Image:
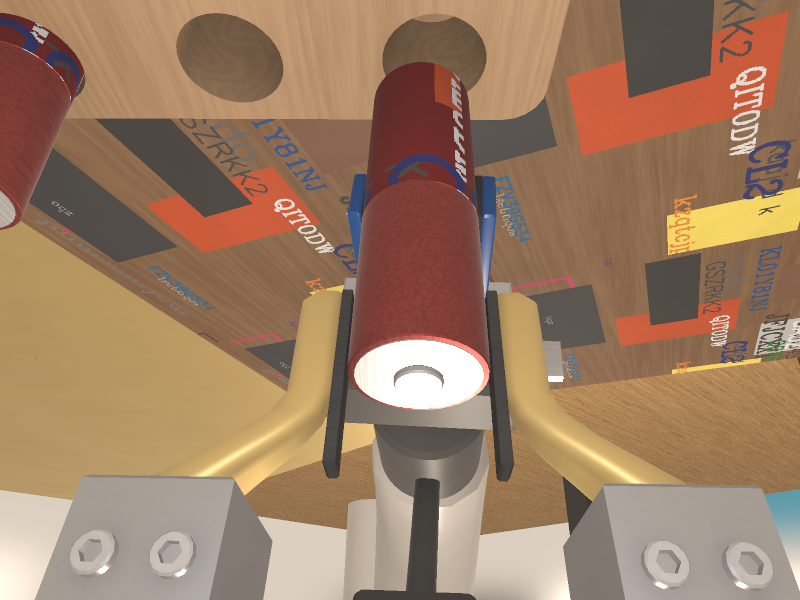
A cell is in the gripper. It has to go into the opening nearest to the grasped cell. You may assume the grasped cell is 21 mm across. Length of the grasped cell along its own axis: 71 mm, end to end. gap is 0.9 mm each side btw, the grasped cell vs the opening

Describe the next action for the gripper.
Swing the cell's rear end 9° away from the camera, pivoting on its leading end. Move the cell 3.0 mm right and 5.7 mm towards the camera. Then guide it straight in.
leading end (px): [421, 105]
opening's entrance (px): [434, 61]
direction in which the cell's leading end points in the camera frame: [0.02, -0.78, 0.63]
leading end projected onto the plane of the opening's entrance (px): [421, 83]
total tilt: 9°
